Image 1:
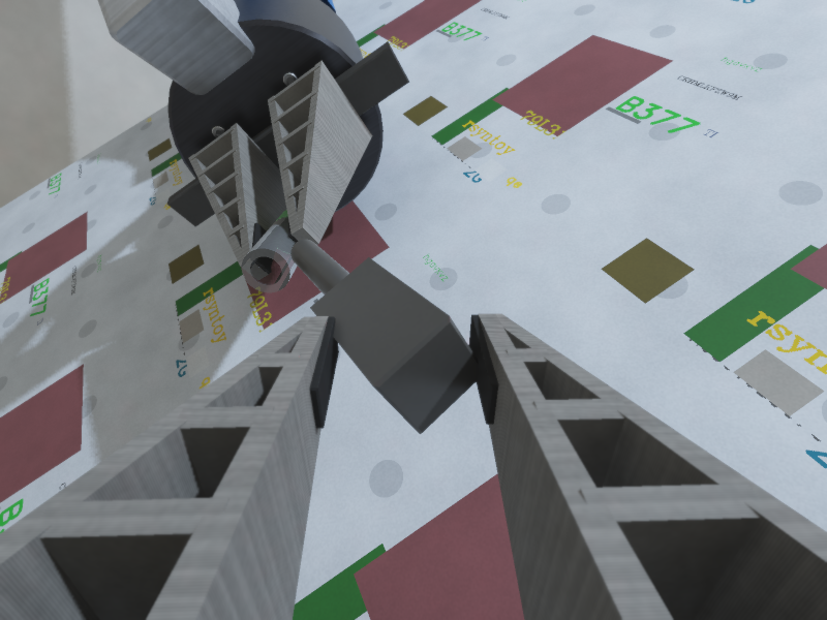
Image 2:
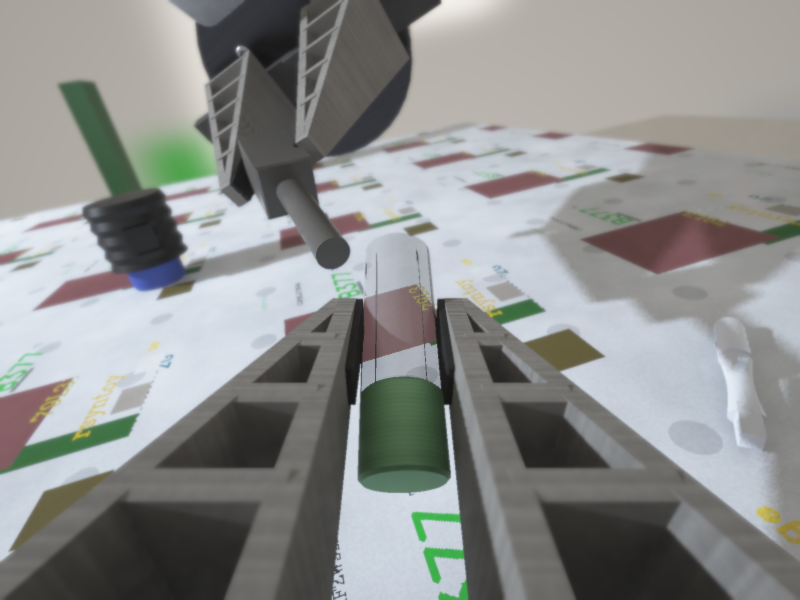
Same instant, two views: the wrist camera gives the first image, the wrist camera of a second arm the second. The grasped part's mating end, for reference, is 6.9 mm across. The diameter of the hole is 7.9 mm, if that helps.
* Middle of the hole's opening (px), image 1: [265, 271]
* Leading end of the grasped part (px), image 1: [304, 252]
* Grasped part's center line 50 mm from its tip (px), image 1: [400, 346]
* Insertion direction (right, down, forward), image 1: [-0.03, -0.47, 0.88]
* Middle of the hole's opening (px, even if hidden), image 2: [397, 256]
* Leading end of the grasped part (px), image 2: [333, 253]
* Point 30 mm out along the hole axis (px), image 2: [394, 161]
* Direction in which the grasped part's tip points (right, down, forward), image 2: [0.44, 0.55, -0.71]
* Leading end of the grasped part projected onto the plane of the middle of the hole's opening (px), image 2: [332, 260]
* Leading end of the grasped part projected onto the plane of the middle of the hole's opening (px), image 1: [306, 250]
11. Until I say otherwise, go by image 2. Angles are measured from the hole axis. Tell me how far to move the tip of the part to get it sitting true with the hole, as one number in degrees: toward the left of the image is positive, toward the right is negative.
23°
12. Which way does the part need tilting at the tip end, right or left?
Left
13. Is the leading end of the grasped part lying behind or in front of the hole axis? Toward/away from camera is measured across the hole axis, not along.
Behind
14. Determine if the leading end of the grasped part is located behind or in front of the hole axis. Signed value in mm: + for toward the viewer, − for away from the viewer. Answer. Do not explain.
-2
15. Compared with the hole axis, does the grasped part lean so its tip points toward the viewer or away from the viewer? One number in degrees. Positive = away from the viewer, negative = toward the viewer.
-17
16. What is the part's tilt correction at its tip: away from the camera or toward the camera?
The tip needs 17° away from the camera.
